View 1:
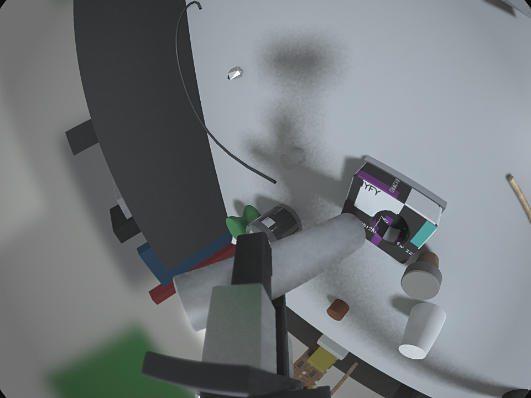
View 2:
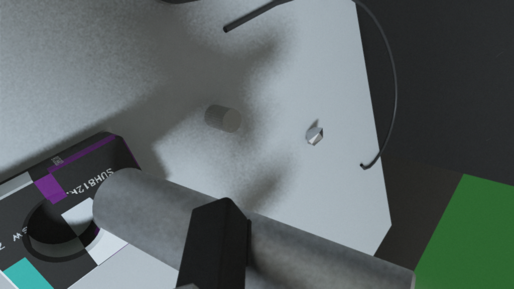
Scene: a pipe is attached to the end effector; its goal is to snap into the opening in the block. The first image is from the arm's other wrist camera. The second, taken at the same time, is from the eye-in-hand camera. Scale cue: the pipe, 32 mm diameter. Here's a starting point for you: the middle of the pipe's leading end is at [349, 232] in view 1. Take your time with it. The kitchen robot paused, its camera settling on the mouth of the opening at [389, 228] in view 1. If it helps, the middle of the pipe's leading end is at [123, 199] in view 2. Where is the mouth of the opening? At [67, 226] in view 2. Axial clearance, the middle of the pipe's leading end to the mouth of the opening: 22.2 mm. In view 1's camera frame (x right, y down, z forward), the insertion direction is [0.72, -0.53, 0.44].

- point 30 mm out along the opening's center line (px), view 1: [373, 254]
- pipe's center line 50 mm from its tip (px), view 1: [301, 257]
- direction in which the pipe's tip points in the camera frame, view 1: [0.86, -0.23, 0.46]
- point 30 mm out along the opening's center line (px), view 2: [81, 249]
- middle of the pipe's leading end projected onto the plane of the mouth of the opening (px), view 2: [110, 188]
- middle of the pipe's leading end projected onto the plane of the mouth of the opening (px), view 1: [361, 215]
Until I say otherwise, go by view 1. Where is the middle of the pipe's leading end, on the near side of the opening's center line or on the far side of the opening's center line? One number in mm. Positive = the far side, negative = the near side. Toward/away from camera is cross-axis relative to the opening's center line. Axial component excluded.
7
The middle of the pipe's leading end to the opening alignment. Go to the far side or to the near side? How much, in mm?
near side, 7 mm
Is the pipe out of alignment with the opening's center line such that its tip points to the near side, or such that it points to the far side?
far side
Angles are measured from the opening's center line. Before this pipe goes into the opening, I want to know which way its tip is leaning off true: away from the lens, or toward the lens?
Away from the lens
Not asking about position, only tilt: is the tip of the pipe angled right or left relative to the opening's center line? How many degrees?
right, 14 deg
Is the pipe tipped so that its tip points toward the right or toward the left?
Its tip points toward the right.
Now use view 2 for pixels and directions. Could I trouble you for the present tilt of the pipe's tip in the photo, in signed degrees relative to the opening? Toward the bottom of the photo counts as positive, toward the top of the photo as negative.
-7°
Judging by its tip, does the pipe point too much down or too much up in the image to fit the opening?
up
